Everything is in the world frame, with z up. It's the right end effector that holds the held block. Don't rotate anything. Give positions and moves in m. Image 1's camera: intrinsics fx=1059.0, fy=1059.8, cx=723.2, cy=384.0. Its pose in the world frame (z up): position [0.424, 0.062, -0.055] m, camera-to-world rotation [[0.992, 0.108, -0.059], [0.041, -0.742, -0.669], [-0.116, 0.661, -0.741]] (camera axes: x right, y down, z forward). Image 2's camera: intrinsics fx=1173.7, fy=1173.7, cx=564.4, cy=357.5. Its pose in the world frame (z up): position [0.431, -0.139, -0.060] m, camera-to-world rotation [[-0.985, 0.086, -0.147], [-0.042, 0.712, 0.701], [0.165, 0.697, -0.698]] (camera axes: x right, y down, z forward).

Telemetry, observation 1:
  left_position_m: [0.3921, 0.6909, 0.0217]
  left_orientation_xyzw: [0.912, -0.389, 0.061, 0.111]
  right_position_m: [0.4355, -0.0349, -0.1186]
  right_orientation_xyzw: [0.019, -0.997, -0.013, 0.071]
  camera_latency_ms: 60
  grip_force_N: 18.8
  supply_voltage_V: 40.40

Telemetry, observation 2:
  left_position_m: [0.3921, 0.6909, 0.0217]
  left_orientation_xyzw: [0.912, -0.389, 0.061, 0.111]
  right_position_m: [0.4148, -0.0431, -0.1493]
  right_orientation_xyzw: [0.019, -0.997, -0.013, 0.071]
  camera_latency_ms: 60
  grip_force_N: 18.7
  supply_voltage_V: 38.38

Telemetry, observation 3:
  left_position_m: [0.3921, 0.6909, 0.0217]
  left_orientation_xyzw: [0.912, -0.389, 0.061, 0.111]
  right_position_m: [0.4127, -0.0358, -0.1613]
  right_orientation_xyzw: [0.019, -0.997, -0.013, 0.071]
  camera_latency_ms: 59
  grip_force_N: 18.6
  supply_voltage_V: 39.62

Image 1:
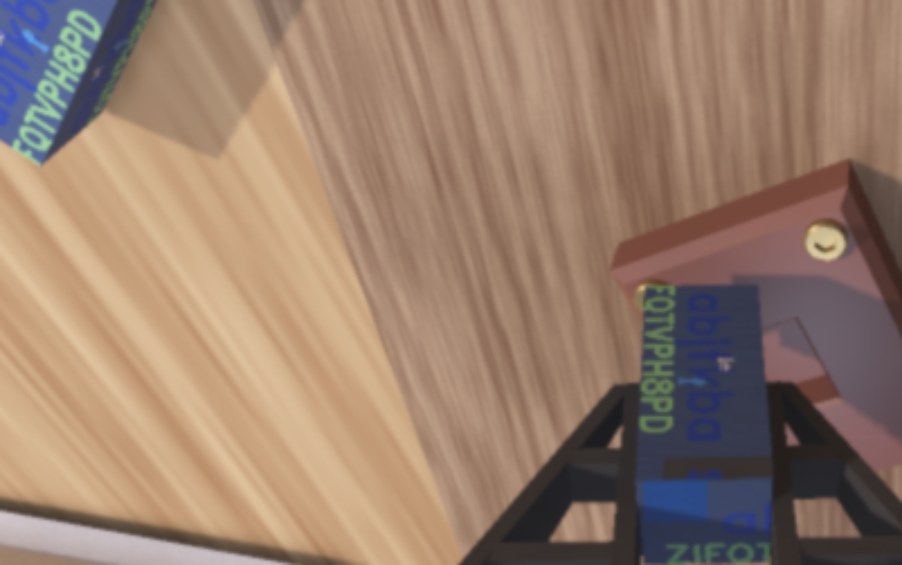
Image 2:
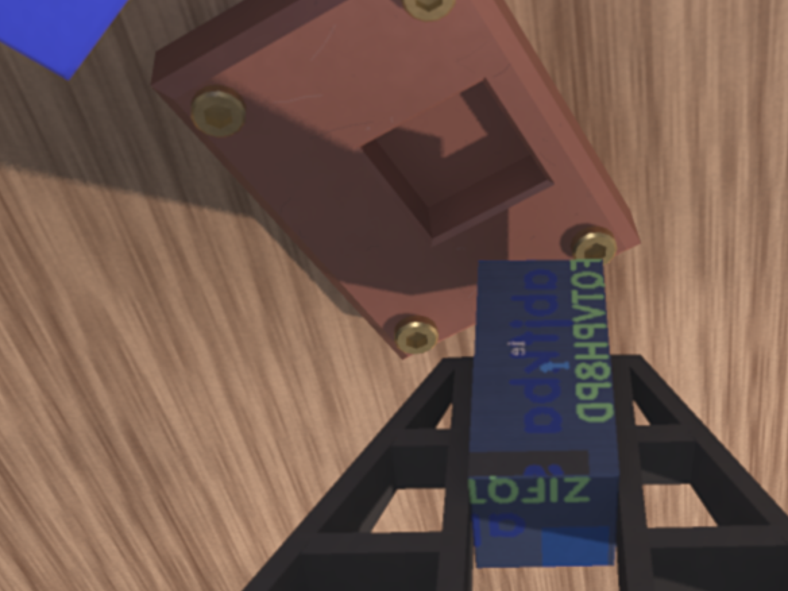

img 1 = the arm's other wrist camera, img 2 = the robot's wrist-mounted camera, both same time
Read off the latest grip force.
18.6 N
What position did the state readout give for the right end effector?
[0.4127, -0.0358, -0.1613]
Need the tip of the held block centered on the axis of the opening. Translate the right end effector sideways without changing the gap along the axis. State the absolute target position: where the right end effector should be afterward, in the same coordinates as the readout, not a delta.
[0.4226, -0.0522, -0.1613]
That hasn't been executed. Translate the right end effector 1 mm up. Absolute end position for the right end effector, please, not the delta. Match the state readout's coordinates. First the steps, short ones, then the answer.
Now at [0.4127, -0.0358, -0.1613]
Move by [0.0000, 0.0000, 0.0010]
x: 0.4127 + 0.0000 = 0.4127
y: -0.0358 + 0.0000 = -0.0358
z: -0.1613 + 0.0010 = -0.1603
=> [0.4127, -0.0358, -0.1603]
